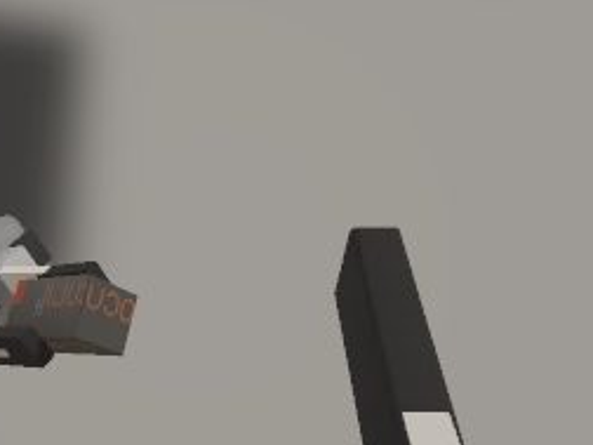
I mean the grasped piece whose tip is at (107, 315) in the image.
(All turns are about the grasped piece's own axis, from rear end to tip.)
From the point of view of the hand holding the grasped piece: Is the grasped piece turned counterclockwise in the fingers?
No
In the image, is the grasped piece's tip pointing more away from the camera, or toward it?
Toward
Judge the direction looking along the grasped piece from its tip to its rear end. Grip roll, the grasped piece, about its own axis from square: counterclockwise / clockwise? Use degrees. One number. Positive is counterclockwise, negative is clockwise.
30.7
